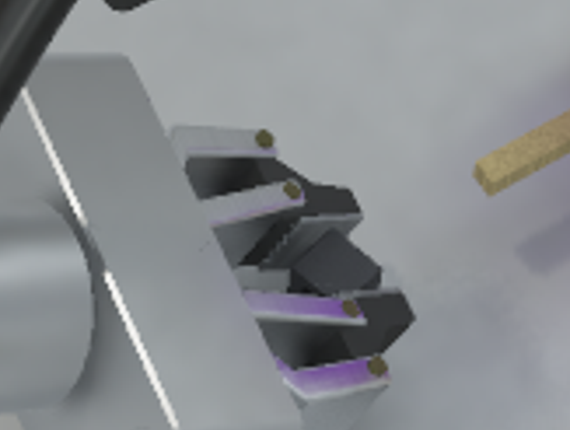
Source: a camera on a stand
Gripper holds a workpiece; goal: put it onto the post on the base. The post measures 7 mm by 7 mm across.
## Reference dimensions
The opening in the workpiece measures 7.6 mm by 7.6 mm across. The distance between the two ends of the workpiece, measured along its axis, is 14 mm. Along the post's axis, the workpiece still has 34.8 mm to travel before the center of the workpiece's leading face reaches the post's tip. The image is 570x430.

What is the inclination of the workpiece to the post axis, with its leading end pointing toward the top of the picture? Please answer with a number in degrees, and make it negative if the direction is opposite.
14

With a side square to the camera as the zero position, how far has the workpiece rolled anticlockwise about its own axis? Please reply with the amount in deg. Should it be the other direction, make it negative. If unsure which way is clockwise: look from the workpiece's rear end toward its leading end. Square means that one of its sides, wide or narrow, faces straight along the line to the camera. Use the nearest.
17

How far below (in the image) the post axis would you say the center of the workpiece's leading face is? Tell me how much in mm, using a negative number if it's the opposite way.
2.8

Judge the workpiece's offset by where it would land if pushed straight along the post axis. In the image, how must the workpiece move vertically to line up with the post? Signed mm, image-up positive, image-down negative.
+2.8 mm

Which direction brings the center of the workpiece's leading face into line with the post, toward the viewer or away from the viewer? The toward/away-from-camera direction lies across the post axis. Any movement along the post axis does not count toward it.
toward

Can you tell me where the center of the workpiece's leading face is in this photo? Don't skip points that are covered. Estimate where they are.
(355, 262)

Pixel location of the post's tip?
(482, 179)

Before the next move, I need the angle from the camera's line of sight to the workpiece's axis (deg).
68°

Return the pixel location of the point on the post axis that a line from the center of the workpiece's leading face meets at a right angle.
(359, 247)

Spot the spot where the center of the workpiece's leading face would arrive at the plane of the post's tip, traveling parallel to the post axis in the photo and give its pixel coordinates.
(477, 195)
